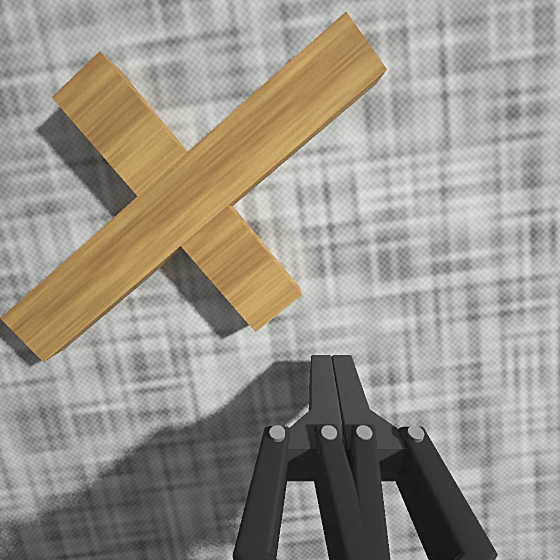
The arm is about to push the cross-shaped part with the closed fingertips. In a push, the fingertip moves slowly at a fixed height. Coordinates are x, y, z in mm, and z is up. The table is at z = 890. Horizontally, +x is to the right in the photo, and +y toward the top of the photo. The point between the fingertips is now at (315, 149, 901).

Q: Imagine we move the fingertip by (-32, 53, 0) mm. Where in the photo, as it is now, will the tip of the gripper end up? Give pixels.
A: (244, 232)

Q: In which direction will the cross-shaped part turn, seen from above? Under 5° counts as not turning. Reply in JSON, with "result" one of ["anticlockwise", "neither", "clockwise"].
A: {"result": "anticlockwise"}

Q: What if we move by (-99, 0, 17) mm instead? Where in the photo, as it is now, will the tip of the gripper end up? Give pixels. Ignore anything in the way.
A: (46, 391)

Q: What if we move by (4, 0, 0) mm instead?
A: (340, 370)

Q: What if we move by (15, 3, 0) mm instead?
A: (370, 363)

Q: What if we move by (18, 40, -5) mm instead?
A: (377, 267)
